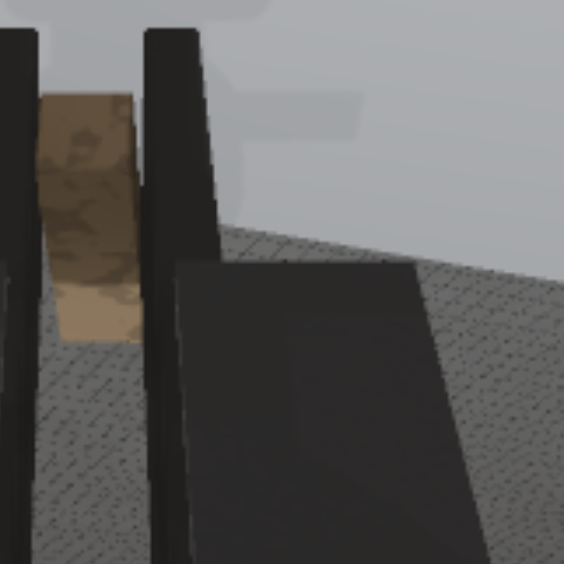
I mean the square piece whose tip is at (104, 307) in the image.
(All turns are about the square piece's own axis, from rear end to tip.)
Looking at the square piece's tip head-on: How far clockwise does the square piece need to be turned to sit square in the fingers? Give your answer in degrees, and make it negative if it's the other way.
3
